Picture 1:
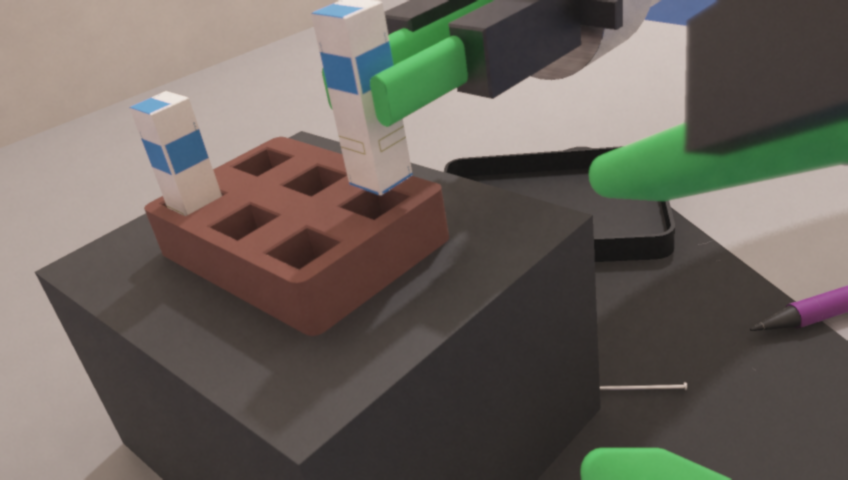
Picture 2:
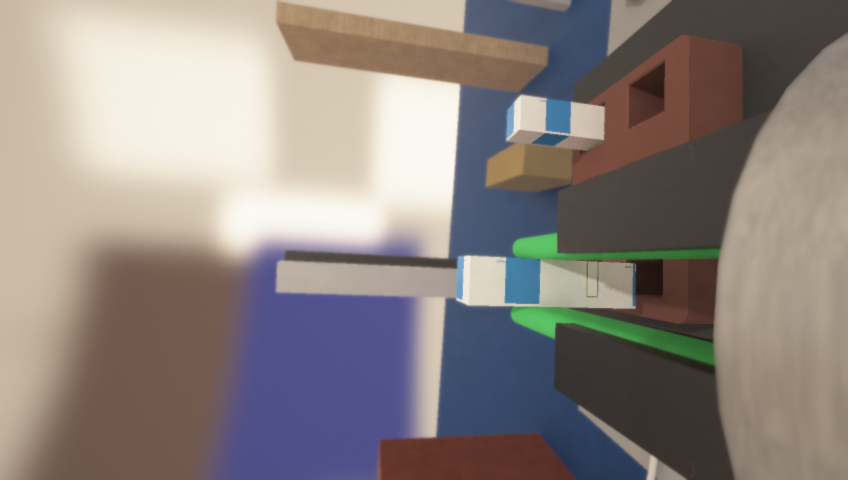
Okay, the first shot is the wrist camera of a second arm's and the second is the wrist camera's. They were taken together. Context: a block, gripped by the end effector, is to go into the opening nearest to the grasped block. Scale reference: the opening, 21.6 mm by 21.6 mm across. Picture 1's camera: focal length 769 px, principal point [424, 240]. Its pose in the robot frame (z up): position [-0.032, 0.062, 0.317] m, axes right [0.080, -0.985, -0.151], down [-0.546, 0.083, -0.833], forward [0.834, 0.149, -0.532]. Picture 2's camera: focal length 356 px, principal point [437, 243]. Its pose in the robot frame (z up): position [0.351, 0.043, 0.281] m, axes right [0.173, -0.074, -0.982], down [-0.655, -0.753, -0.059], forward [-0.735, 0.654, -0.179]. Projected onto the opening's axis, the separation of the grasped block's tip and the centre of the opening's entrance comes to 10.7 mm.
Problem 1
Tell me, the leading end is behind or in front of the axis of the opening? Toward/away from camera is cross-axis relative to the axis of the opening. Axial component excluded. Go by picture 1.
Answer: in front

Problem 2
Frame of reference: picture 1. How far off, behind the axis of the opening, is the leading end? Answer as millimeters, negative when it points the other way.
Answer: -4.4
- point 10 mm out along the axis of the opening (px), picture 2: [621, 270]
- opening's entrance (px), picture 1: [374, 200]
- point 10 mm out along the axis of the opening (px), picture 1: [370, 179]
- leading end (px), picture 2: [620, 284]

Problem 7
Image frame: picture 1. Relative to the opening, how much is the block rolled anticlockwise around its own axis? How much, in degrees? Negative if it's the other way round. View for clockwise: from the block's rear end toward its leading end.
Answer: 0

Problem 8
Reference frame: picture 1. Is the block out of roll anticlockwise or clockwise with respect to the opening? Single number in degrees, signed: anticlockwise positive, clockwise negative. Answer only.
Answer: 0
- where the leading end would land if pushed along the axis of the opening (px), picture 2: [642, 285]
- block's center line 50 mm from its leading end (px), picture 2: [511, 280]
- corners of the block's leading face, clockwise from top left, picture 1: [349, 185], [381, 165], [412, 175], [380, 196]
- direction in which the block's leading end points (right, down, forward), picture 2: [0.98, 0.05, 0.18]
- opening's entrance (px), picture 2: [641, 271]
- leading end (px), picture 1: [381, 180]
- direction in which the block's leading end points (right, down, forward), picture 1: [0.15, 0.83, 0.54]
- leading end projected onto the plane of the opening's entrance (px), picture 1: [385, 203]

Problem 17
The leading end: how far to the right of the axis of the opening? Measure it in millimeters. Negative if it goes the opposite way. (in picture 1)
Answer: 4.2

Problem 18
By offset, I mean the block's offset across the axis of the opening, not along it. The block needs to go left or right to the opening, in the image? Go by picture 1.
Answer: Left
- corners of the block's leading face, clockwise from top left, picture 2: [607, 263], [636, 263], [636, 308], [606, 303]
